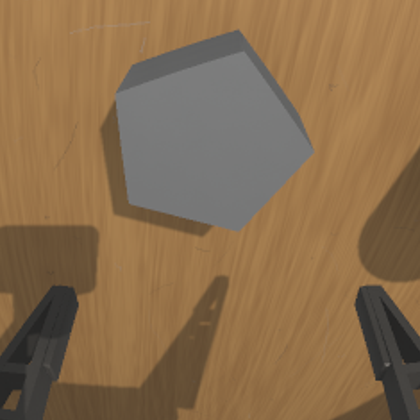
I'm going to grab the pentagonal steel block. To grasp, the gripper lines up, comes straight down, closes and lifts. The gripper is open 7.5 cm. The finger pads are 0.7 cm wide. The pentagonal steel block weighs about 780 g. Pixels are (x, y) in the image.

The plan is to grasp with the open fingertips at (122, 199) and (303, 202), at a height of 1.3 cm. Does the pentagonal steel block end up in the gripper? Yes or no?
No
